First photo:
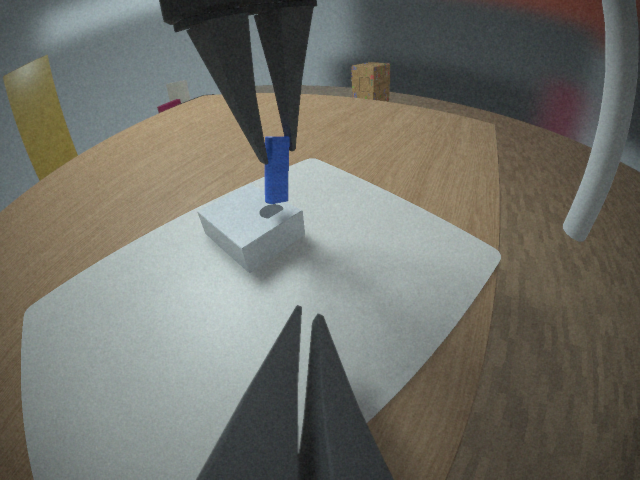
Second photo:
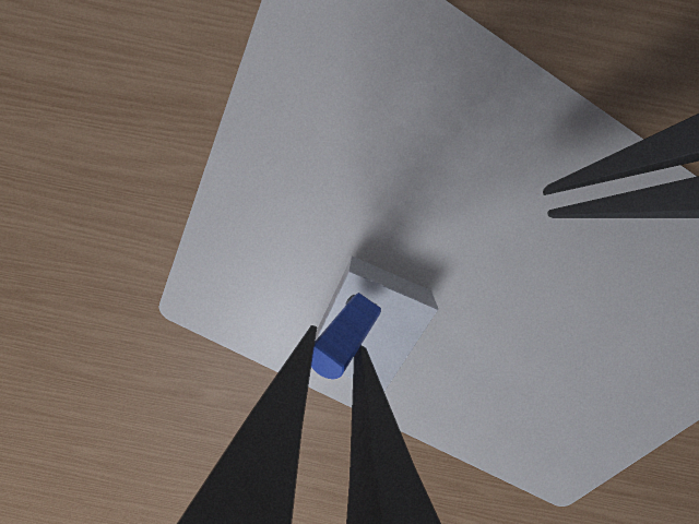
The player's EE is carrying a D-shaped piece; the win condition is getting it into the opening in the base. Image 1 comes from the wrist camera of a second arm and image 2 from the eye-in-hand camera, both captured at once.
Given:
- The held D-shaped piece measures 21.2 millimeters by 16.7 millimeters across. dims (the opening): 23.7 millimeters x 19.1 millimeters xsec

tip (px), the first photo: (276, 201)
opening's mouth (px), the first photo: (271, 211)
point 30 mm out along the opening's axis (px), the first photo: (266, 183)
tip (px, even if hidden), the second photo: (366, 305)
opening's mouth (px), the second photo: (361, 307)
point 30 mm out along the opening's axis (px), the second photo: (359, 331)
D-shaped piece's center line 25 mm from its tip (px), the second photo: (351, 326)
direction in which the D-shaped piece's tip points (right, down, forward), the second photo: [0.41, -0.36, 0.84]
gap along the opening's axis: 14.6 mm
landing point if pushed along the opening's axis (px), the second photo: (366, 295)
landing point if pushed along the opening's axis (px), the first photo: (278, 214)
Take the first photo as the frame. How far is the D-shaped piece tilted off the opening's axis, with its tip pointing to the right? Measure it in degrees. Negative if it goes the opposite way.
-9
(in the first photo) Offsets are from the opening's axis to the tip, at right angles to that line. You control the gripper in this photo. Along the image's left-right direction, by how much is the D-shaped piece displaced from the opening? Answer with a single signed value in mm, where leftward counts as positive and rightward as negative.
-6.2 mm
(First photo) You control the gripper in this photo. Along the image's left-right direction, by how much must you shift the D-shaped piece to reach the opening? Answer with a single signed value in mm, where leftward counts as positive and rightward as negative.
+6.2 mm
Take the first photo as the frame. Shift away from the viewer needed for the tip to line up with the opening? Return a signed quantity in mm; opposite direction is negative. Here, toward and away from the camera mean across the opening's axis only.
8.4
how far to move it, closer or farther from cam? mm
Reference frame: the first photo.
farther, 8.4 mm
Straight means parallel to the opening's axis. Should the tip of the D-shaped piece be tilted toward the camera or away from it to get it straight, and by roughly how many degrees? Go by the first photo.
Away from the camera, 18°
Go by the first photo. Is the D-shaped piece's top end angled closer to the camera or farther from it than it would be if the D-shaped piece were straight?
It's angled farther from the camera.
